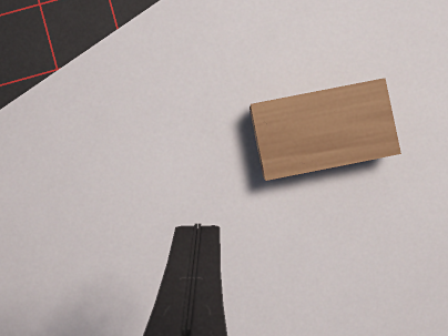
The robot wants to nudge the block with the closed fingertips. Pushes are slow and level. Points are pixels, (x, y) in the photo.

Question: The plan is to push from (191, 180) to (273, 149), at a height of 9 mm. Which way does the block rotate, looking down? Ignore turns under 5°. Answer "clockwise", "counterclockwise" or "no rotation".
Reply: no rotation
